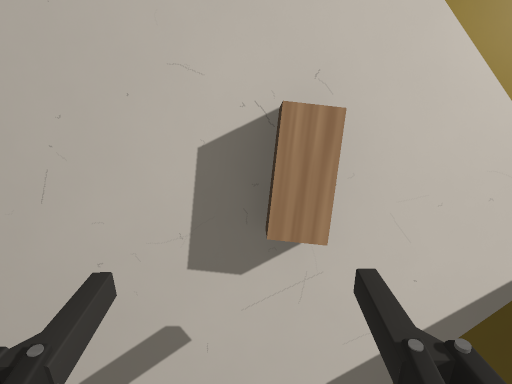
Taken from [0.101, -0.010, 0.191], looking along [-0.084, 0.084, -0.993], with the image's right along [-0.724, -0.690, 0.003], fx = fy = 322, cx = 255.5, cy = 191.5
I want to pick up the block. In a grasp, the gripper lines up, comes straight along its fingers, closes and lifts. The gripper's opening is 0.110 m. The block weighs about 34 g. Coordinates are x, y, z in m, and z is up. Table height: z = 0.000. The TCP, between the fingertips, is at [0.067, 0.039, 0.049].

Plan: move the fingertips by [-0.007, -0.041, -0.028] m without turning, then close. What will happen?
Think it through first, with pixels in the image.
Open fingertips: [197, 218] and [402, 215]
Their height above the table: 0.021 m
Way in: clear.
The fingers overlap it by 0.005 m from their tips.
Width at the pads: 0.033 m
Once gripped, the pads press on it about 5° from head-on.
Weight: about 34 g
Center of mass: [302, 173]
The pads can hold that.
Answer: It's held firmly, and lifts cleanly.

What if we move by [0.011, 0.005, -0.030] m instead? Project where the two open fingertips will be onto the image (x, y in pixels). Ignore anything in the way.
[117, 255] and [317, 252]

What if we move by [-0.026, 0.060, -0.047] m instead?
[116, 348] and [292, 345]
